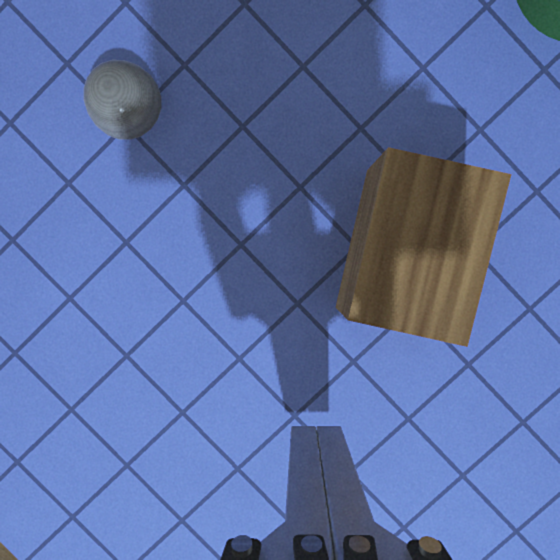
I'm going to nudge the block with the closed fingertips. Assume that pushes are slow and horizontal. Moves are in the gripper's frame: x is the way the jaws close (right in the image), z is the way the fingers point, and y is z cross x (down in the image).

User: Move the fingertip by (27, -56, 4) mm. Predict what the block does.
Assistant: It slides along with almost no turn.
